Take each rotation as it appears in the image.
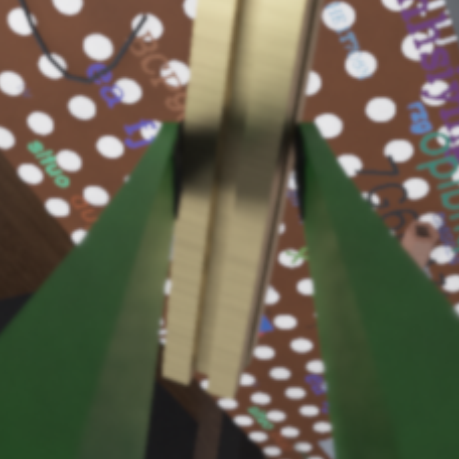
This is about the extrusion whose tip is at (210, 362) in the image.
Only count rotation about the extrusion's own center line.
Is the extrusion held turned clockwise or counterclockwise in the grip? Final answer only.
clockwise
